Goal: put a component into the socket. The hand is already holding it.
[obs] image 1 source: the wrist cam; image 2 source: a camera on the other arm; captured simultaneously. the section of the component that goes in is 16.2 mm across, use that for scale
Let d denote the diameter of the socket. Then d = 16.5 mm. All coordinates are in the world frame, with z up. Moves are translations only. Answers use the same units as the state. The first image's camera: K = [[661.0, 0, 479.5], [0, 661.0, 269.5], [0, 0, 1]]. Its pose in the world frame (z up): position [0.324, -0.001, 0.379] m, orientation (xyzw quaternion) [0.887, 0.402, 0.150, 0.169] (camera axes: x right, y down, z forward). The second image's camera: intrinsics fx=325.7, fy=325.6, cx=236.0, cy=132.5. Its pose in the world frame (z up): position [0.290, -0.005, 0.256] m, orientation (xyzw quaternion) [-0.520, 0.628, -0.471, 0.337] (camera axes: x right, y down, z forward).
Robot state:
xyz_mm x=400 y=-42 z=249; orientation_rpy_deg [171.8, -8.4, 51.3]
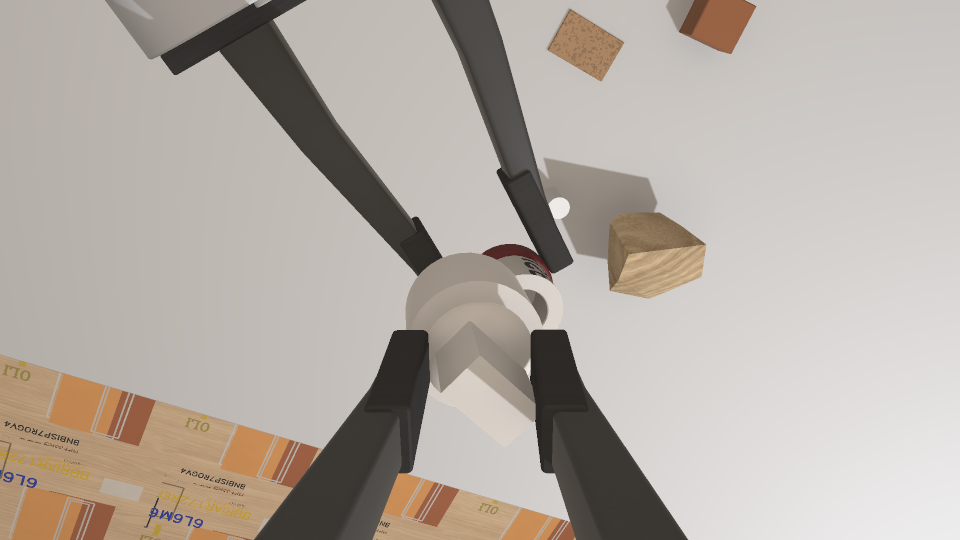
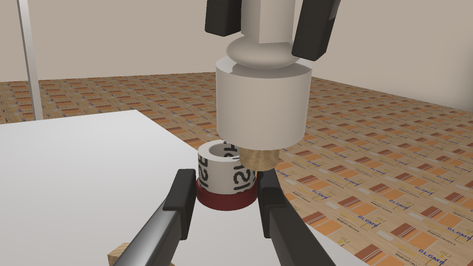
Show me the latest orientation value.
[171.8, -8.4, 51.3]
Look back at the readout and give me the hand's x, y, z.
x=400 y=-42 z=249
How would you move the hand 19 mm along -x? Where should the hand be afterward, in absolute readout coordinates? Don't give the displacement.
x=381 y=-42 z=249
